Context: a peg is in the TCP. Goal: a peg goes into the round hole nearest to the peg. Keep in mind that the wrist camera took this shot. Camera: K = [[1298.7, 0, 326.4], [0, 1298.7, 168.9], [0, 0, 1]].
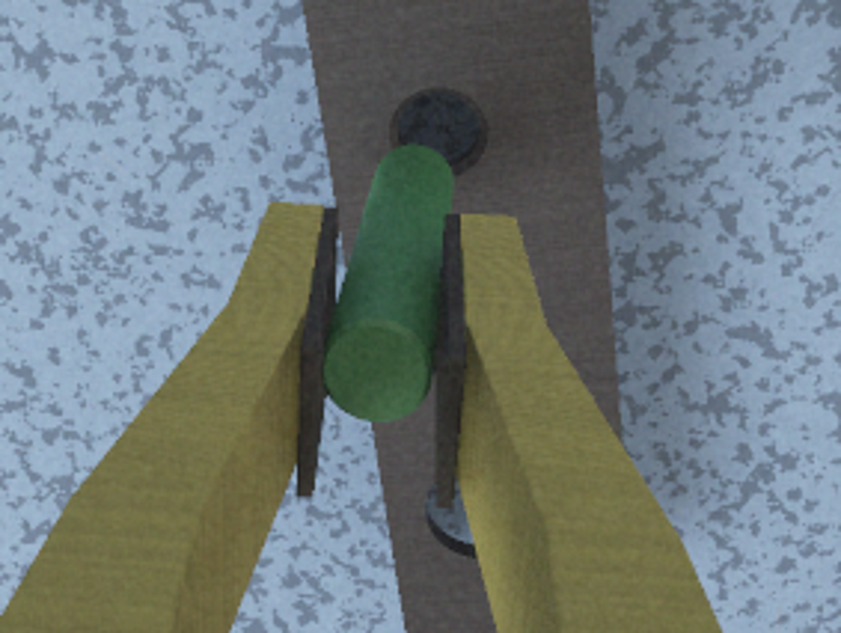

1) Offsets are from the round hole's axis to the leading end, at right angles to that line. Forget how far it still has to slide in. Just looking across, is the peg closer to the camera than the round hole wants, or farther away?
farther away
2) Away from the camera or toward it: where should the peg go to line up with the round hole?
Toward it
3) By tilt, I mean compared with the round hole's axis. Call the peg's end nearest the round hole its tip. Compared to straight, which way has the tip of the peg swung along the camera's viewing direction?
Away from the camera
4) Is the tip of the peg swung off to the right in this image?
Yes.
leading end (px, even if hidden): (414, 181)
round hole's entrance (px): (438, 134)
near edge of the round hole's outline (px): (438, 95)
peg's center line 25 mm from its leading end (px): (404, 226)
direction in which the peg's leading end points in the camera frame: [0.13, -0.30, 0.95]
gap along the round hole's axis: 7.1 mm
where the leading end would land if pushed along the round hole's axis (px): (414, 166)
